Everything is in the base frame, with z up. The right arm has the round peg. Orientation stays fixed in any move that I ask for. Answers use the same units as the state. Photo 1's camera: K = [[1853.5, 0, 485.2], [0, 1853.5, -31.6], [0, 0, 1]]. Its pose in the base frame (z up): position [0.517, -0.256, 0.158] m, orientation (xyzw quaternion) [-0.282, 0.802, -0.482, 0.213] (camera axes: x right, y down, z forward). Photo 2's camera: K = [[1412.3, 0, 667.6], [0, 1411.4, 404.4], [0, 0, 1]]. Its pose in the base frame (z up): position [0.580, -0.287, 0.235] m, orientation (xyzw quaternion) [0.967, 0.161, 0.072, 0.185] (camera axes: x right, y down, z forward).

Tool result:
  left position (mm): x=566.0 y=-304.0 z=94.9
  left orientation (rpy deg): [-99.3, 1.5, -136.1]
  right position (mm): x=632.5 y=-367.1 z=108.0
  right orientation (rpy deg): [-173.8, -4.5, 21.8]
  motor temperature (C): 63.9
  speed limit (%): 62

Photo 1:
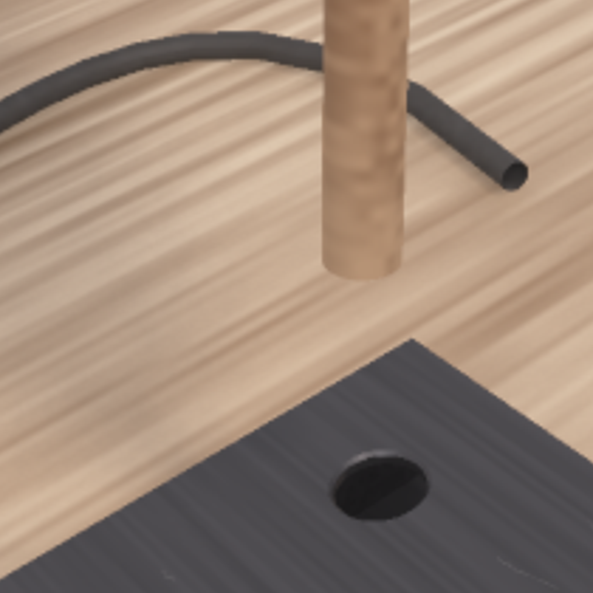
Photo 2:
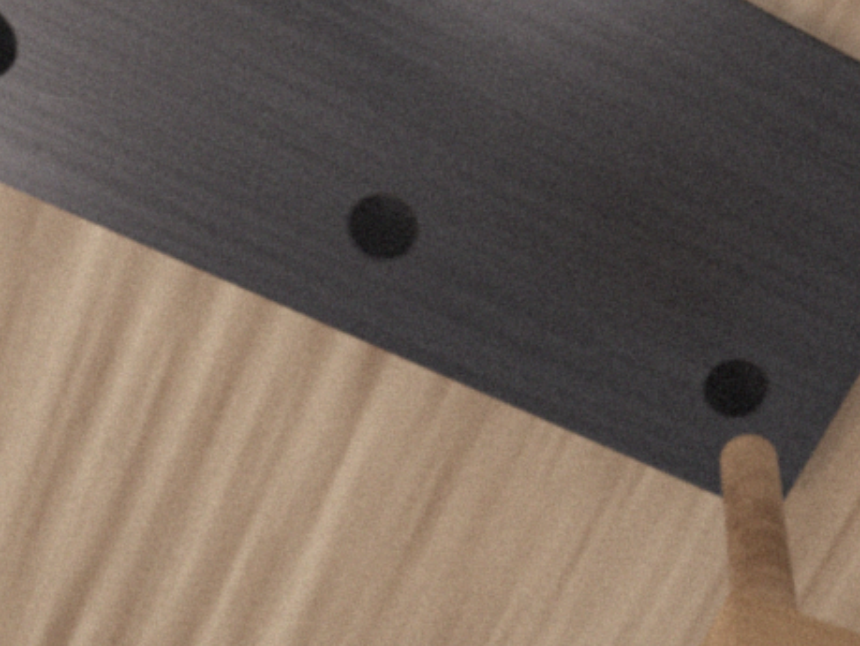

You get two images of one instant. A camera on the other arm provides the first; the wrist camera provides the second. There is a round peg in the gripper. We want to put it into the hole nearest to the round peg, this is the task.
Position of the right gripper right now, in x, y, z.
x=632.5 y=-367.1 z=108.0

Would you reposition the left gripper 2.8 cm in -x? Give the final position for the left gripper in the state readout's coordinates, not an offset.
x=538.0 y=-304.0 z=94.9
